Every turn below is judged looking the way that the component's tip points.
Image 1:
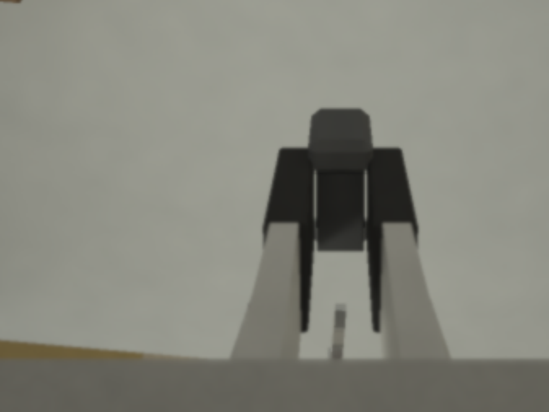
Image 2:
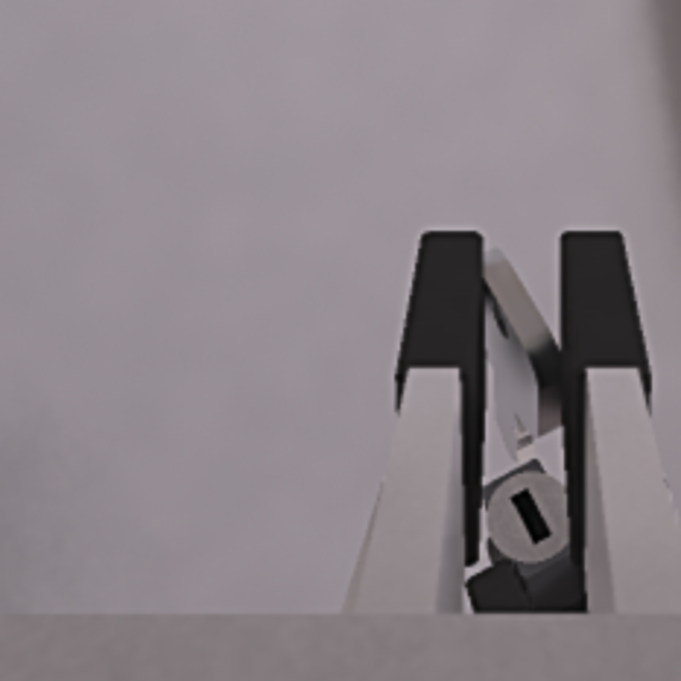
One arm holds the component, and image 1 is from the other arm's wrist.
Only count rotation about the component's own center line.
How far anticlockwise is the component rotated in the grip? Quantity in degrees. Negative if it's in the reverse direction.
27
